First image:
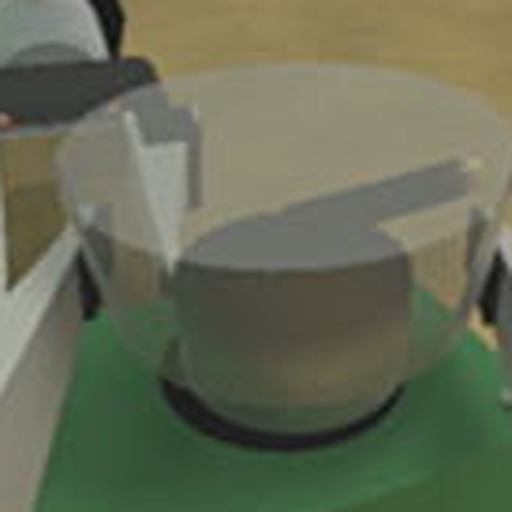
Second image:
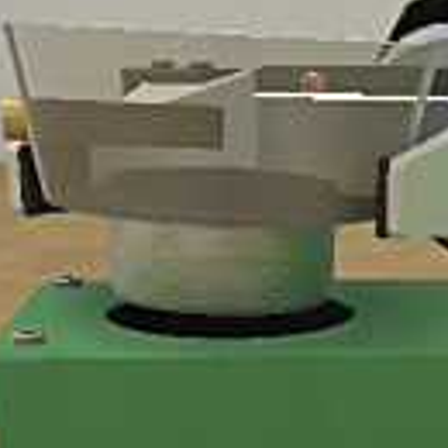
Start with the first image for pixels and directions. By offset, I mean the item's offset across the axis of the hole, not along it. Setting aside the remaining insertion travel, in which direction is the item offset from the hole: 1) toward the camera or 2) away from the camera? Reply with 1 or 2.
1
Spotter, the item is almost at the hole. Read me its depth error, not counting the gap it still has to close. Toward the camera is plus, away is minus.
+1.3 mm
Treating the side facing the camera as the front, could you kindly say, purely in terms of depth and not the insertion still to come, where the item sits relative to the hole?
In front of it
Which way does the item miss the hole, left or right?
right
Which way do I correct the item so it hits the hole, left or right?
left
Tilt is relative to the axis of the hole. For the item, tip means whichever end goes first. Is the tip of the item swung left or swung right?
It's swung right.
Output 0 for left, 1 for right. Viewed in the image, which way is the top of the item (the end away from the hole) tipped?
0
